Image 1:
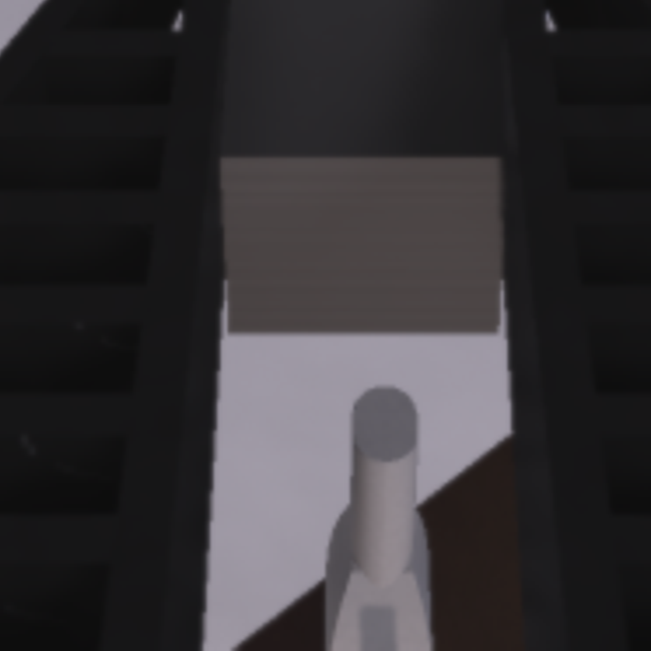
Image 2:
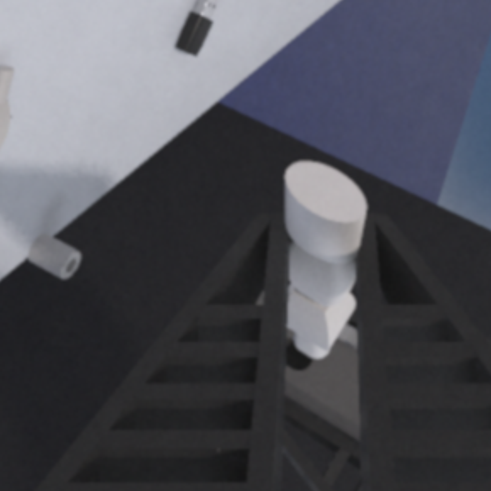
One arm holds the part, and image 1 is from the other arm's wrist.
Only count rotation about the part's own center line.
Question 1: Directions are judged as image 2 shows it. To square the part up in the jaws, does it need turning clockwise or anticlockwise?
Anticlockwise
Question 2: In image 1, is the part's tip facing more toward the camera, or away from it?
Toward
